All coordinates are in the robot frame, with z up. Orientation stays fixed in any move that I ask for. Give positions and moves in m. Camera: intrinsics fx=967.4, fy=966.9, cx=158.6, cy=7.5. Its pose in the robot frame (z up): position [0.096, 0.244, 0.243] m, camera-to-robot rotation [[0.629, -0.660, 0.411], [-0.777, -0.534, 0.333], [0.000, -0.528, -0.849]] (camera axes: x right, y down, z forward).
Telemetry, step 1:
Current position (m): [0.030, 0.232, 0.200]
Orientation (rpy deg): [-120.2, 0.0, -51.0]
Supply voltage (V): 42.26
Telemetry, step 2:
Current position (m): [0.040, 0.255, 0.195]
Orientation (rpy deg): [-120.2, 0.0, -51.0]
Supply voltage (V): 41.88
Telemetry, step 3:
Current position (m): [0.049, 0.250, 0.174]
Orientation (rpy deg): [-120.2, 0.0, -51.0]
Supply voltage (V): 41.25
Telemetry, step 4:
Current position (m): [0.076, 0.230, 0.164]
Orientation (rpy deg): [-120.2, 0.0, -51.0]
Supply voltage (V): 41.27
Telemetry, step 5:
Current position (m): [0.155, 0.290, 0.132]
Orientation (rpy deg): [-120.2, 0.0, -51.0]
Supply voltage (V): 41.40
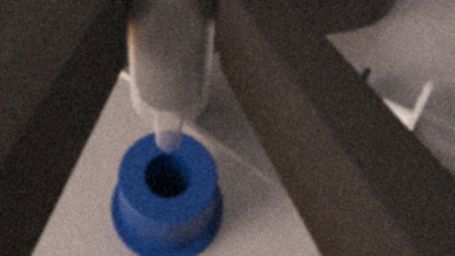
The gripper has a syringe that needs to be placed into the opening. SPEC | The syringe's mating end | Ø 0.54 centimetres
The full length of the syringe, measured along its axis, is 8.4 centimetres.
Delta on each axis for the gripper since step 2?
[0.115, 0.035, -0.063]
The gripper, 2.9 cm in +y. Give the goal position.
[0.155, 0.319, 0.132]
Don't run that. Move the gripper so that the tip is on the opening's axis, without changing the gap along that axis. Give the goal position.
[0.155, 0.290, 0.132]
